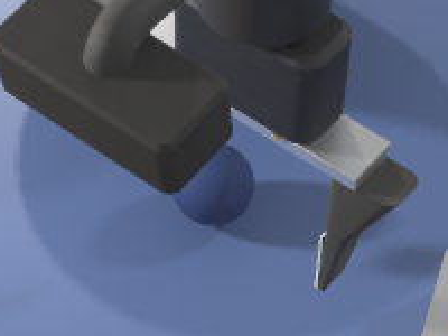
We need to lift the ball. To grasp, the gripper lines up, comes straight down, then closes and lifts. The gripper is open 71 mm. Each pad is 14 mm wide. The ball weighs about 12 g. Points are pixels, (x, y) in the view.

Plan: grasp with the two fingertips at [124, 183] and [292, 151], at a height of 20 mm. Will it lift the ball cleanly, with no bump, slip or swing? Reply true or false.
true
